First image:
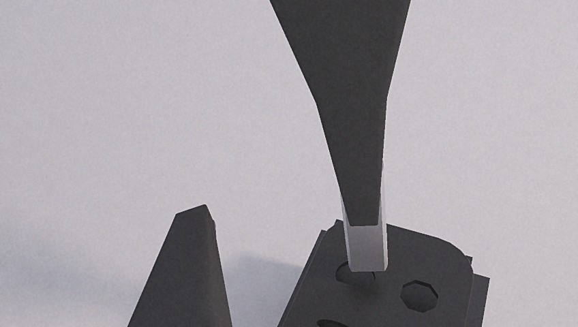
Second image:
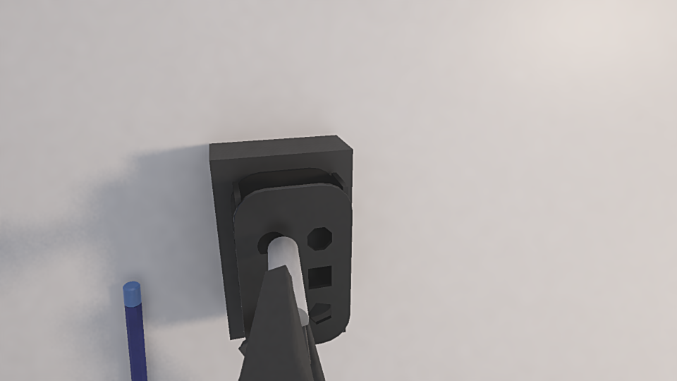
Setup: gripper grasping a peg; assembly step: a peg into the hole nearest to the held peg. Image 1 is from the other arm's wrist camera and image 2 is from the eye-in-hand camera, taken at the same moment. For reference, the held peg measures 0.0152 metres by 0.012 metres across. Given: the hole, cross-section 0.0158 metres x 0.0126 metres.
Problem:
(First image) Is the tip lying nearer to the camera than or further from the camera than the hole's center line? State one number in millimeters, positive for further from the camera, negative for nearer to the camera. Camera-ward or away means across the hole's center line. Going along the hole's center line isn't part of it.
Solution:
+0.9
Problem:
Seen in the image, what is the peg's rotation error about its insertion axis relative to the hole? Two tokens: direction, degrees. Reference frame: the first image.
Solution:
anticlockwise 17.1
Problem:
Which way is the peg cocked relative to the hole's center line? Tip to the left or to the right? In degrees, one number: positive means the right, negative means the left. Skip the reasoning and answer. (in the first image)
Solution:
+6.8
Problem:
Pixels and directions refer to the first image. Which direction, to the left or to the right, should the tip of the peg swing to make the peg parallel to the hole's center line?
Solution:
left
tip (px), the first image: [368, 262]
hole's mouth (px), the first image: [355, 276]
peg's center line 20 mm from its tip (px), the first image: [365, 229]
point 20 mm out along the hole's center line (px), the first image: [358, 245]
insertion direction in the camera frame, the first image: [0.02, 0.72, 0.69]
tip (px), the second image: [282, 249]
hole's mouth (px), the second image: [272, 245]
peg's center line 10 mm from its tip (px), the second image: [283, 260]
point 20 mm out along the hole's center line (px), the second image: [278, 264]
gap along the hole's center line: 9.2 mm
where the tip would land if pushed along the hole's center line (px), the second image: [280, 241]
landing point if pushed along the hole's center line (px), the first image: [366, 275]
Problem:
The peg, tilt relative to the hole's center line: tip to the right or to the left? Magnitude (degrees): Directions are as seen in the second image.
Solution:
right, 6.8 degrees
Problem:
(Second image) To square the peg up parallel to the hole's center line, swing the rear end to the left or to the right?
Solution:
right
